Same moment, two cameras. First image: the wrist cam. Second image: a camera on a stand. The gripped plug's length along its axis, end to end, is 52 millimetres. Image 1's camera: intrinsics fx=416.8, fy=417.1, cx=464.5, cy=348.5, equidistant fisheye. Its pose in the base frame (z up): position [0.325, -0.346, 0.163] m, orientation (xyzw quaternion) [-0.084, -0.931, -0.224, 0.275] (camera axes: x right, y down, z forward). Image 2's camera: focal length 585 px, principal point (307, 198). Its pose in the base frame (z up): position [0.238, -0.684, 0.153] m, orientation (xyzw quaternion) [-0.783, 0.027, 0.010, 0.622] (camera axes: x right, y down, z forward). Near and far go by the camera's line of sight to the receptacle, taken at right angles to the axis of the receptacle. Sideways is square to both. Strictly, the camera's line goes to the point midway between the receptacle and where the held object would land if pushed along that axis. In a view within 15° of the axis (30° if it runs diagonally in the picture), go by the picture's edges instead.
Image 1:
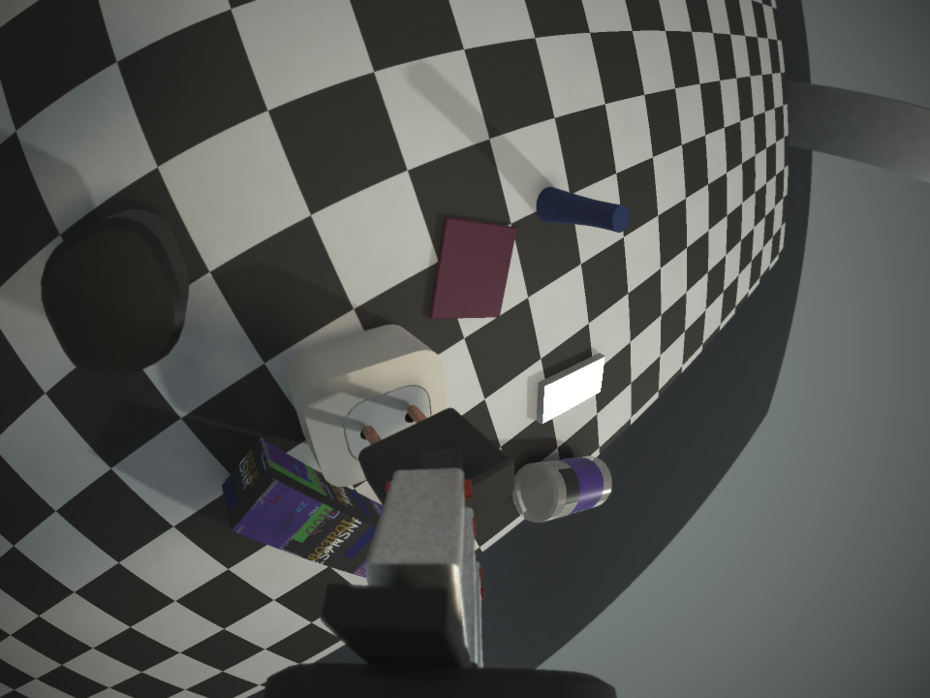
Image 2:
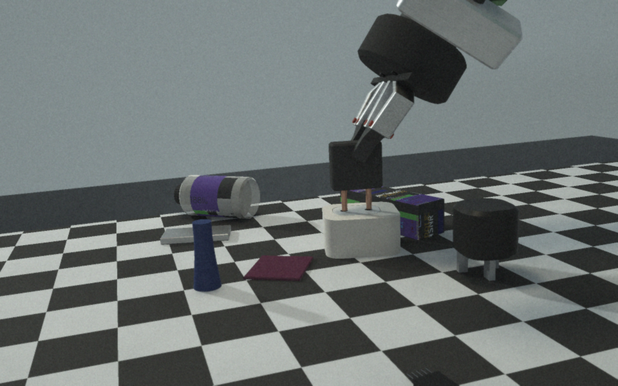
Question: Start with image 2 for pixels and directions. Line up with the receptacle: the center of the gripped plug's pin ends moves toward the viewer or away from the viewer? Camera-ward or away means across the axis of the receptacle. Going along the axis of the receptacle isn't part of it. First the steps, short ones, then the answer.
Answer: Image 2: leading end at (356, 209), receptacle at (356, 210)
Image 1: leading end at (389, 419), receptacle at (389, 424)
Let g be the gap along the axis, d the offset away from image 2's camera, and s the offset to the right in image 2
s ≈ 0.5 mm
In image 2 it looks 0.2 mm out along the axis: 0.97 g + 0.25 d = 0.2
In image 1 it looks -1.7 mm out along the axis: 0.65 g + 0.66 d - 0.37 s = -1.7
Solving: g = 1.1 mm, d = -3.3 mm
Answer: Away
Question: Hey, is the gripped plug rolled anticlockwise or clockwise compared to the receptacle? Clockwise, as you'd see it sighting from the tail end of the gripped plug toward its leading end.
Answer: Anticlockwise
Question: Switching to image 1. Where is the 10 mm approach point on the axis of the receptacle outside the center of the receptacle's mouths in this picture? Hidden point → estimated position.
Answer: (401, 438)
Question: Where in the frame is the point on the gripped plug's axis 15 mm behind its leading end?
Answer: (407, 440)
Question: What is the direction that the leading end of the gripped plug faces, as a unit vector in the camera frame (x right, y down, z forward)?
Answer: [-0.55, -0.37, 0.75]
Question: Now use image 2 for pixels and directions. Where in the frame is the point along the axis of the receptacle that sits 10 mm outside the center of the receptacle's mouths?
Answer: (355, 197)
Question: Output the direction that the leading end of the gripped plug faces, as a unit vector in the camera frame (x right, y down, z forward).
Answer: [0.05, 0.97, 0.23]
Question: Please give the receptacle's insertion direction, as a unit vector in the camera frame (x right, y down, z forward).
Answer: [0.05, 0.97, 0.23]
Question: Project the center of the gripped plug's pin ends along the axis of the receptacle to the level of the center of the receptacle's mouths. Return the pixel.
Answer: (356, 211)
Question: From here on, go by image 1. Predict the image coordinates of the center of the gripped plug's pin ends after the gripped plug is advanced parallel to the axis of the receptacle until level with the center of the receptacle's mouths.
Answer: (388, 418)
